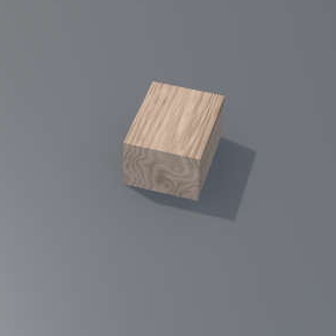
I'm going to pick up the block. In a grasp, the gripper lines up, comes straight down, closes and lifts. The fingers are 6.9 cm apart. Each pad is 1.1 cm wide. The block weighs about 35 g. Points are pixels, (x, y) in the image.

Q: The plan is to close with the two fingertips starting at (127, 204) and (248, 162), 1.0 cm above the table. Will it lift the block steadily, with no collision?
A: No
